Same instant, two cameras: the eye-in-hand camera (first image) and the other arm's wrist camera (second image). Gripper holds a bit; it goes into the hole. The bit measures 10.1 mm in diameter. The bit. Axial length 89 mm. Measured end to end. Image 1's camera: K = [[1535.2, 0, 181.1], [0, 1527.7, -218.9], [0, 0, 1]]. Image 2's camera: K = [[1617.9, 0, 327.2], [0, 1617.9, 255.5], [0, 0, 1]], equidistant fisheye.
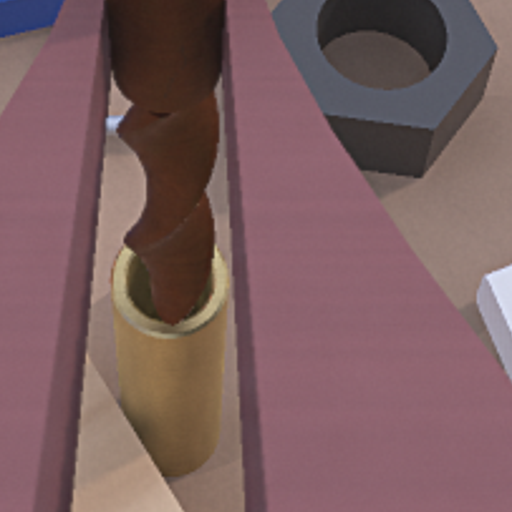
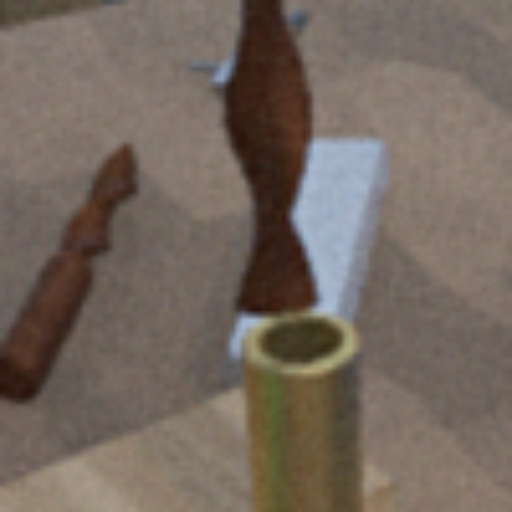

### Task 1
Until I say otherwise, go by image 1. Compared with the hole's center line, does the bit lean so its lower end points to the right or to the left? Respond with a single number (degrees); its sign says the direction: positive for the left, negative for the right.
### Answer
0
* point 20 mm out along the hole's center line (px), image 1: [168, 204]
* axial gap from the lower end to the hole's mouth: 4.6 mm
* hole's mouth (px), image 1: [169, 278]
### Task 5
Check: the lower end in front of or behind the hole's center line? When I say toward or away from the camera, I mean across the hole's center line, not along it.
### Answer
in front
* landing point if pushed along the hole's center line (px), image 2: [279, 340]
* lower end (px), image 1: [169, 283]
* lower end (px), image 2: [277, 306]
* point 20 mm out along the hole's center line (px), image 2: [293, 186]
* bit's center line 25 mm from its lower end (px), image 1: [168, 186]
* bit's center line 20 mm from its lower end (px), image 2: [269, 150]
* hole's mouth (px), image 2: [300, 338]
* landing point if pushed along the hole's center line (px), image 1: [170, 298]
